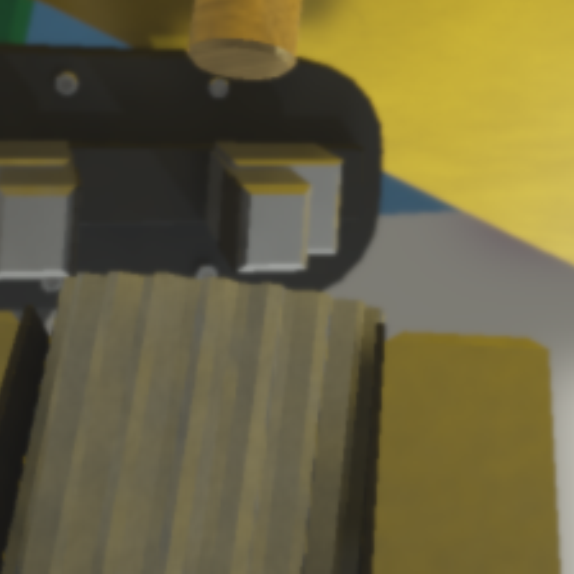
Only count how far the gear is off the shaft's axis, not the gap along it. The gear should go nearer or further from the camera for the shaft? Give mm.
Further, 1.9 mm.

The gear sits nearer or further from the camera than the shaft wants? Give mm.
Nearer, 1.9 mm.

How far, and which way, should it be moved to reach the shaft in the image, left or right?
1.2 mm left

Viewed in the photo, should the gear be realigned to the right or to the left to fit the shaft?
Left

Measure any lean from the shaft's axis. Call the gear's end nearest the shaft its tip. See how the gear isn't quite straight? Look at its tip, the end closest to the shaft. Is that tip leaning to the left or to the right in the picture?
Right

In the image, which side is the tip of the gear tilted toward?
Right

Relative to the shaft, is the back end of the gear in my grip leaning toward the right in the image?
No
